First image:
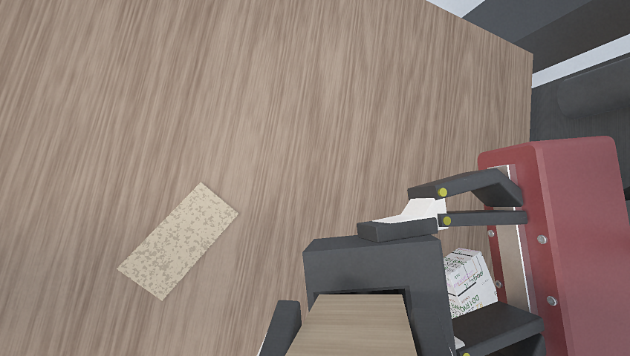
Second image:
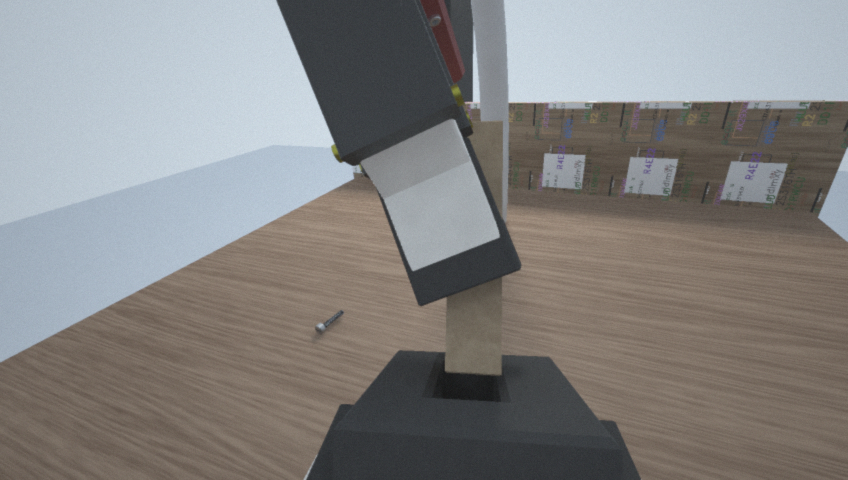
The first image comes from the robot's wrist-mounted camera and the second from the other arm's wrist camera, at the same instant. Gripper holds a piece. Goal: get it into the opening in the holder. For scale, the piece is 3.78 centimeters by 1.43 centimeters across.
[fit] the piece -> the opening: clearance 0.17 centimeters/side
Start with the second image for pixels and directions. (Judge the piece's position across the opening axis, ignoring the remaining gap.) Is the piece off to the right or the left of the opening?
It's off to the right.
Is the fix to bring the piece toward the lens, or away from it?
Toward the lens, 1.0 mm.
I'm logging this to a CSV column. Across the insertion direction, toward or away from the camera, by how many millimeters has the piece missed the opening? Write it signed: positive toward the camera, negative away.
-1.0
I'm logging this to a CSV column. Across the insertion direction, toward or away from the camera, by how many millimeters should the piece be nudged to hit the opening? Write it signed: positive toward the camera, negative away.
1.0
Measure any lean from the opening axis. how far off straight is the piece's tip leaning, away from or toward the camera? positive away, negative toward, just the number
-4°
